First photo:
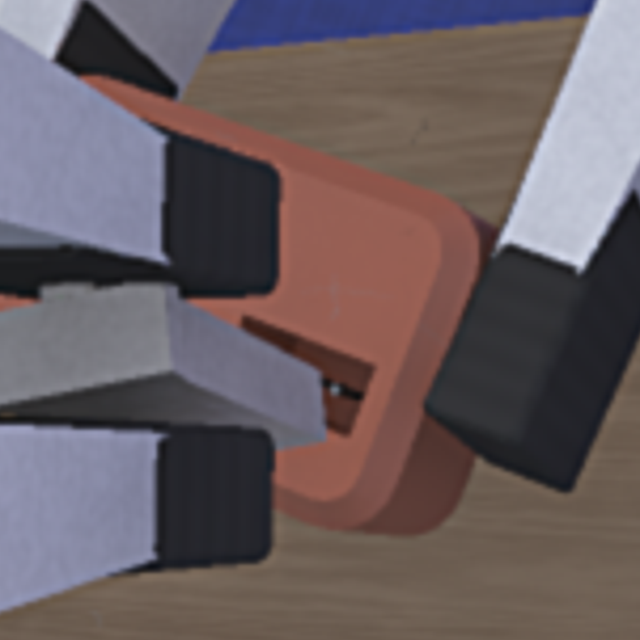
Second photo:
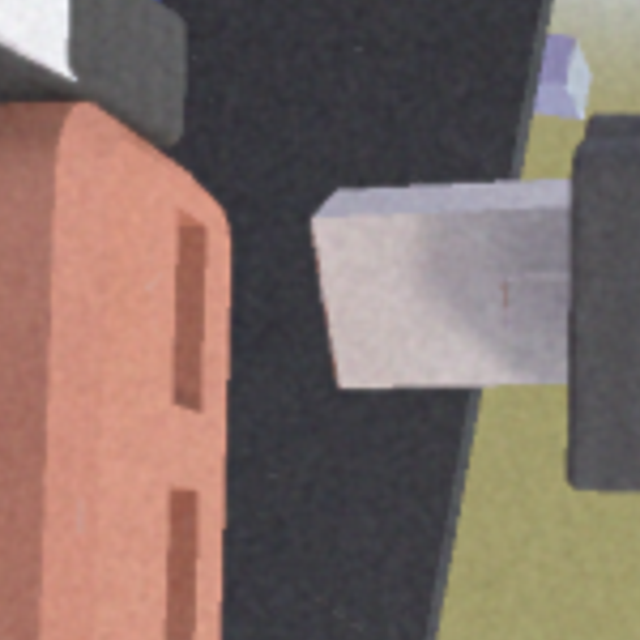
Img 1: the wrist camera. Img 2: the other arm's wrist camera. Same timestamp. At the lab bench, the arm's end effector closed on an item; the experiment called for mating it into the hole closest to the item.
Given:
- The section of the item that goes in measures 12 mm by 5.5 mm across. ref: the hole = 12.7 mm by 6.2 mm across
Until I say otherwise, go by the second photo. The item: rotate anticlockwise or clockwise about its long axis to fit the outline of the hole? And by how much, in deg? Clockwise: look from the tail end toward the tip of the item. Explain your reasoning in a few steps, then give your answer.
Across its tip, its midline runs from (320,204) to (347,371)
Matched to the hole, that would run from (335,201) to (333,378)
So it's rolled about 31° anticlockwise
Answer: Clockwise, 31 deg
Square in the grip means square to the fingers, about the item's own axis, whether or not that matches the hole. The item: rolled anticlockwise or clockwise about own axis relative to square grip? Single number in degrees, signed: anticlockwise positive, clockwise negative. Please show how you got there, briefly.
Across its tip, its midline runs from (320,204) to (347,371)
Square in the fingers, that would run from (325,200) to (342,377)
So it's rolled about 11° anticlockwise
Answer: +11
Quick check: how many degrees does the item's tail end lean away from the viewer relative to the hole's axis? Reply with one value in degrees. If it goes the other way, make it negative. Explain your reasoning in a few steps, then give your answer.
If it were straight, the item would be seen about 76° from end-on
It's seen about 71° from end-on
Its tail end leans 76 - 71 = 5° toward the viewer, so its tip points away from the viewer
Answer: -5
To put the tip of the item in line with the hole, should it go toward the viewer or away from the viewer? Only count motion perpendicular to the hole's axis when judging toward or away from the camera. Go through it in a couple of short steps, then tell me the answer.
The second photo: tip at (334,289), hole at (189,312)
The first photo: tip at (251,420), hole at (295,375)
Let g be the gap along the axis, d the offset away from the second photo's camera, and s the offset downward in the second photo
s ≈ -1.5 mm
In the second photo it looks 9.6 mm out along the axis: 0.95 g + 0.31 d = 9.6
In the first photo it looks 4.2 mm across the axis (down is positive): 1.0 d + 0.06 s = 4.2
Solving: g = 8.7 mm, d = 4.3 mm
Answer: Toward
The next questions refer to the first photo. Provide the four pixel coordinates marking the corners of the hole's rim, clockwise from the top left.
(243,313), (376,365), (349,438), (216,384)
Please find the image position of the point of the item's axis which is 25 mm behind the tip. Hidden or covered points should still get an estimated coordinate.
(90,353)
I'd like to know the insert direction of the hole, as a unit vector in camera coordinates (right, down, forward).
[0.32, 0.08, 0.94]
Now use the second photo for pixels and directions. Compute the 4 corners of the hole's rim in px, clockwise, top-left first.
(177,206), (207,226), (201,413), (171,404)
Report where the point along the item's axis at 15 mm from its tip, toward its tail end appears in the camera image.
(553,282)
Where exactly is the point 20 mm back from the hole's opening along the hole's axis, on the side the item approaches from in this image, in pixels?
(490,311)
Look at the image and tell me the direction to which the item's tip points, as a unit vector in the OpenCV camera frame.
[-0.96, 0.00, 0.27]
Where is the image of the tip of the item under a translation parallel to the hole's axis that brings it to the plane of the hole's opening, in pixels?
(209,290)
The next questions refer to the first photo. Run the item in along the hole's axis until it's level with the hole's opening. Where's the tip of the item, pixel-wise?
(300,430)
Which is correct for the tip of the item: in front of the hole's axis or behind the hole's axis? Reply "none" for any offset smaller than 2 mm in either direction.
none
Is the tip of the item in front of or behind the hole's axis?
In front
